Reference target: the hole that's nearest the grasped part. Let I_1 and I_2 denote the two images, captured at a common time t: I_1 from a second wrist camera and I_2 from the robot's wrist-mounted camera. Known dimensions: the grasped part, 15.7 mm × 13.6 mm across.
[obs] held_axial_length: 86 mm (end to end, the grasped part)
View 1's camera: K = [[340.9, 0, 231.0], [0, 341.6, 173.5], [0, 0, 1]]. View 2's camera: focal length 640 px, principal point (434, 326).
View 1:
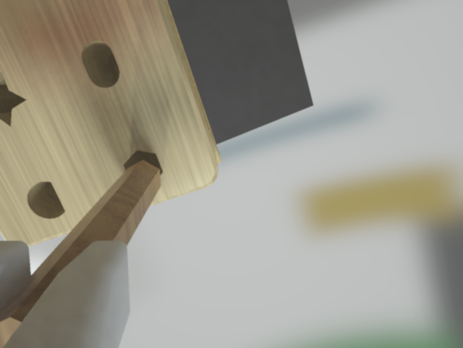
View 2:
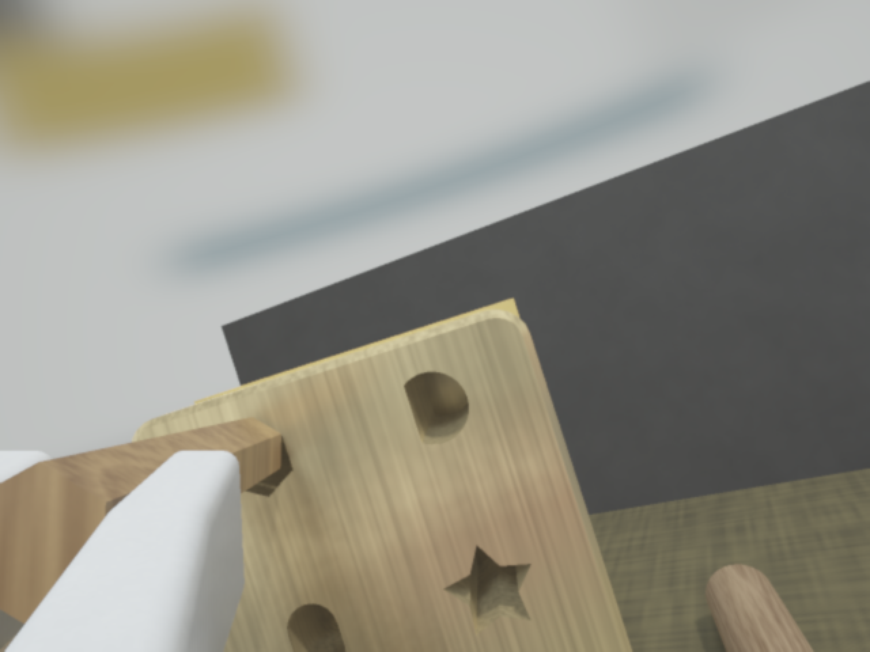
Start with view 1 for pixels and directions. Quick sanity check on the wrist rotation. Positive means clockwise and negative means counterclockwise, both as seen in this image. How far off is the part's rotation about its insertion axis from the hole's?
18.2°
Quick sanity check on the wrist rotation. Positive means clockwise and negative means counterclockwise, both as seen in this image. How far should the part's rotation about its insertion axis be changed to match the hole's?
-18.2°
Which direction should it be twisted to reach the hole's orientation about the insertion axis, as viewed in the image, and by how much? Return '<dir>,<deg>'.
counterclockwise,18.2
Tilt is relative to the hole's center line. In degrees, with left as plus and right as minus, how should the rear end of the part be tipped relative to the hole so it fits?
-6.4°
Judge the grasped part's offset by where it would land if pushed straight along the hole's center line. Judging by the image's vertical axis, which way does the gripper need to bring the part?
Up
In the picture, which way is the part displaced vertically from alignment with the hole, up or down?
Down
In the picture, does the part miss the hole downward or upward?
It misses downward in the picture.
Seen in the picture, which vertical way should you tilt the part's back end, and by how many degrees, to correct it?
Up, 6.9°
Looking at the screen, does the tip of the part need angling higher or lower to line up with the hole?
Lower
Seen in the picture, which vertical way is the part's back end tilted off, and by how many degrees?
Down, 6.9°
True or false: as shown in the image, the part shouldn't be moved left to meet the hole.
False
